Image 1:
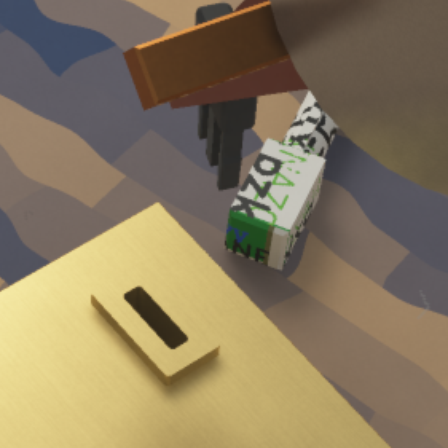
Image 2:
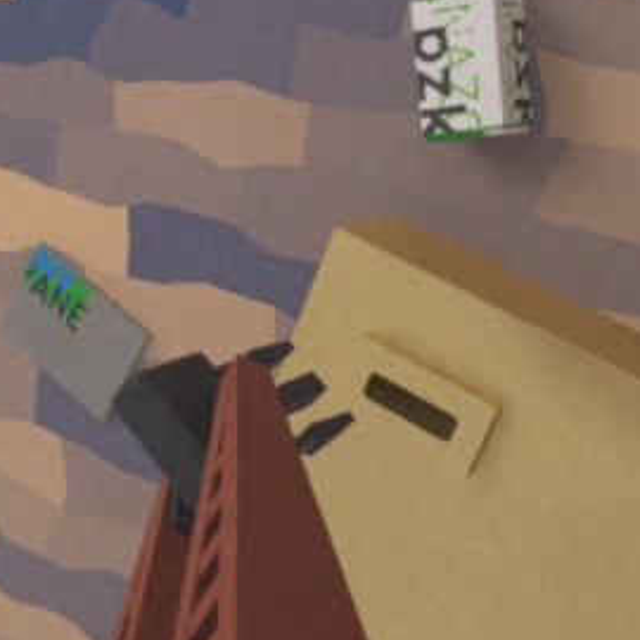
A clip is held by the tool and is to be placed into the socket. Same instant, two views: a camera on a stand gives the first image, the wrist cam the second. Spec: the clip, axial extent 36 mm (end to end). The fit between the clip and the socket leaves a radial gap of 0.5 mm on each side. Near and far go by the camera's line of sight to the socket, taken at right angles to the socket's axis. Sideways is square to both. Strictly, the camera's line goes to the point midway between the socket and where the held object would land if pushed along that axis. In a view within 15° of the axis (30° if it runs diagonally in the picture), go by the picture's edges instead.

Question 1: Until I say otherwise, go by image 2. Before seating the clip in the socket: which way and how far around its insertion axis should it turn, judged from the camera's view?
counterclockwise 21.5°
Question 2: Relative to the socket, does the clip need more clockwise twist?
No.
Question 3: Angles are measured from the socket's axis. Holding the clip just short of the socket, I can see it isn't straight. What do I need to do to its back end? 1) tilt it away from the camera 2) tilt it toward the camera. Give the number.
2
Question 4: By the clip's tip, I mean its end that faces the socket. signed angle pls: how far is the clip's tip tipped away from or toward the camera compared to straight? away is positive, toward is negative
-1.9°
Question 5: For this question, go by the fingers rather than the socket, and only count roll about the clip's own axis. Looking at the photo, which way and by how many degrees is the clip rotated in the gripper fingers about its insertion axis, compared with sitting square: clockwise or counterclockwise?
clockwise, 11.3°
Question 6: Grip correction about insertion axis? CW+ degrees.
-11.3°
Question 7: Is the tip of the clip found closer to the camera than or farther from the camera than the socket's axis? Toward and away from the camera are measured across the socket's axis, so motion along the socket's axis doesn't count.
closer
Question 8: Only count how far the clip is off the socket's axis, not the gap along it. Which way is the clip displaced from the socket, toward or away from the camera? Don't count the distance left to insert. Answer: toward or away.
toward
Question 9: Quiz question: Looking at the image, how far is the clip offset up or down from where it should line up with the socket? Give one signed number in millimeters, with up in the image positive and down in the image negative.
+8 mm
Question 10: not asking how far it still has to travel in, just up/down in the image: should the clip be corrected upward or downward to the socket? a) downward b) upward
a
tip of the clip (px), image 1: [217, 159]
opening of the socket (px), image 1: [155, 317]
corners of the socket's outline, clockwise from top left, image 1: [121, 295], [139, 284], [190, 339], [171, 350]
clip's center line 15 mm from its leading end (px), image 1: [221, 112]
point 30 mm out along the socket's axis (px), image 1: [165, 230]
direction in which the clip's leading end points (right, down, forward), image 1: [-0.06, 0.58, 0.81]
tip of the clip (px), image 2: [313, 387]
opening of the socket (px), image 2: [409, 406]
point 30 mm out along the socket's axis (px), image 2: [328, 443]
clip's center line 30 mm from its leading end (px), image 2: [195, 438]
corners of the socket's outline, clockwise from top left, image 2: [371, 370], [460, 419], [448, 444], [361, 394]
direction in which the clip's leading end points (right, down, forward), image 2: [0.61, -0.17, 0.77]
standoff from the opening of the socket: 43 mm
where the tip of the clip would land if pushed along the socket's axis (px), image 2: [435, 342]
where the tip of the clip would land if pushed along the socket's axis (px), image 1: [200, 289]
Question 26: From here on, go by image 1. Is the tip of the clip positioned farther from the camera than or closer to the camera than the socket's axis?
farther
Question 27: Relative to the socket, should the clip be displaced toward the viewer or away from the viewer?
Toward the viewer
